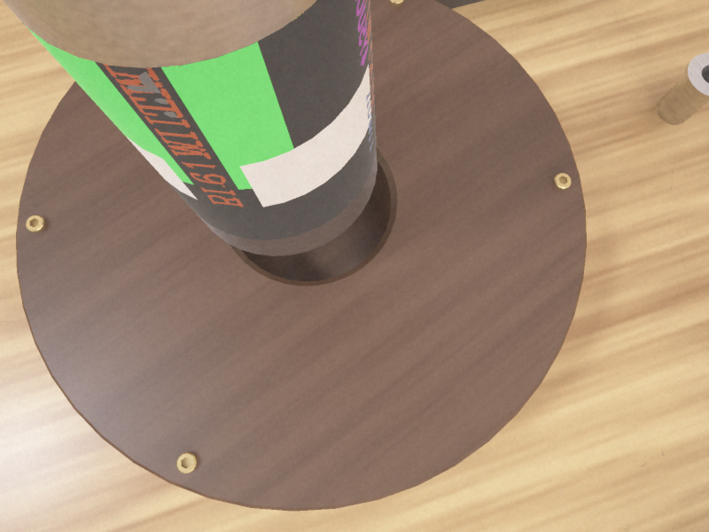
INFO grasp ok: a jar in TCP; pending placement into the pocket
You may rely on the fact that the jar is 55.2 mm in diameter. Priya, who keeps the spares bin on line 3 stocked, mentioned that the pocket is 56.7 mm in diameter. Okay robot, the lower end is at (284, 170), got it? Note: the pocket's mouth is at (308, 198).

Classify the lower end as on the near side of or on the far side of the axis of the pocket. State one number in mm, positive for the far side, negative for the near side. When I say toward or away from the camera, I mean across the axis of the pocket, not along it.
1.4
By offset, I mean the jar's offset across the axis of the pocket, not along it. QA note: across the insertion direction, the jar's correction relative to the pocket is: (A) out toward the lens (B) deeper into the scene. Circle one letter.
A
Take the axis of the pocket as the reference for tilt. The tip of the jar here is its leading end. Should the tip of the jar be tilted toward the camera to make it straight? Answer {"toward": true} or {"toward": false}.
{"toward": false}
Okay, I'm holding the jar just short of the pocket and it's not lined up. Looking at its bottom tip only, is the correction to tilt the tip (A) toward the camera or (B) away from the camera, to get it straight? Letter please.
B
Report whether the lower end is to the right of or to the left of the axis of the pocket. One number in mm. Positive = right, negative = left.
-5.3
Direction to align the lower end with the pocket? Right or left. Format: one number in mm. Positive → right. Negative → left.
5.3
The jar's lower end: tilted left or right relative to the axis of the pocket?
right
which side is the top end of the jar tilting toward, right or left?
left
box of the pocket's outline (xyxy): [224, 123, 391, 280]
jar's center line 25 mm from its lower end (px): (263, 120)
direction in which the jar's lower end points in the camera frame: [0.06, 0.29, 0.95]
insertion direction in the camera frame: [-0.02, 0.24, 0.97]
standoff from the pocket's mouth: 21.7 mm
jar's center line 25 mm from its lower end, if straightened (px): (271, 125)
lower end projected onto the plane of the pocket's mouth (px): (292, 198)
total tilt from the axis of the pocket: 6°
